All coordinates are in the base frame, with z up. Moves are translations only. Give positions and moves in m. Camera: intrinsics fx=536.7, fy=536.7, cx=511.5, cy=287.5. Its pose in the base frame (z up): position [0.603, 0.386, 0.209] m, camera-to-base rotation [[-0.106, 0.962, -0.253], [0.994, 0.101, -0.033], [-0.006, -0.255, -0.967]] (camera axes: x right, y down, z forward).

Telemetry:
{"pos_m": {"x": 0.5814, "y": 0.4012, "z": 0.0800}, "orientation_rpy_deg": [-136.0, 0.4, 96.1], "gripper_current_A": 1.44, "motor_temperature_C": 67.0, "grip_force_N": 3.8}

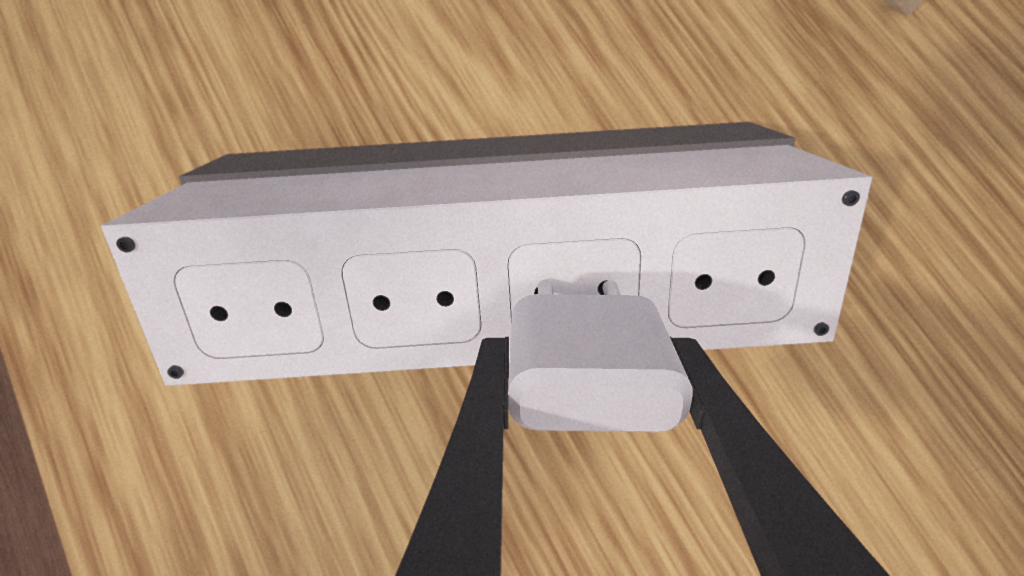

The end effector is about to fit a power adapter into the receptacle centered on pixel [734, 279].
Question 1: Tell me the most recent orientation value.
[-136.0, 0.4, 96.1]

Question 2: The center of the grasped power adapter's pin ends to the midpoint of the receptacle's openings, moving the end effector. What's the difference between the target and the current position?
{"x": -0.0076, "y": 0.0472, "z": -0.0029}

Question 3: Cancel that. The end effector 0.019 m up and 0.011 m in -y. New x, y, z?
{"x": 0.5814, "y": 0.3902, "z": 0.0990}
